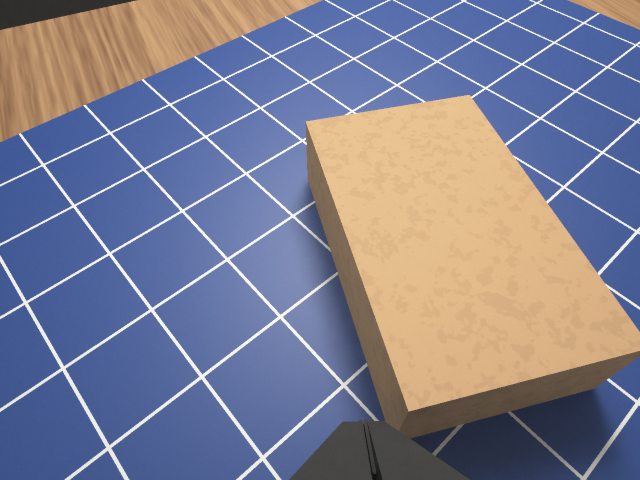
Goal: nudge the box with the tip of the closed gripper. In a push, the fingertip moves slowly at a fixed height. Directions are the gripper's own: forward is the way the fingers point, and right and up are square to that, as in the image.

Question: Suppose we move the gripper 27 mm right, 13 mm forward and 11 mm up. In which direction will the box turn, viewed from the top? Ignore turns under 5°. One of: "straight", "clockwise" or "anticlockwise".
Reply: anticlockwise

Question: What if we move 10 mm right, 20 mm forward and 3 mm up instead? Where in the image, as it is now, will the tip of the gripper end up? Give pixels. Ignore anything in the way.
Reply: [393, 373]

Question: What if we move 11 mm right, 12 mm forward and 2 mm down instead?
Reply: [400, 409]

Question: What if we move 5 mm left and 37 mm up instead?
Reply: [340, 277]

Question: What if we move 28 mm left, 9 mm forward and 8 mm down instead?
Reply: [245, 441]
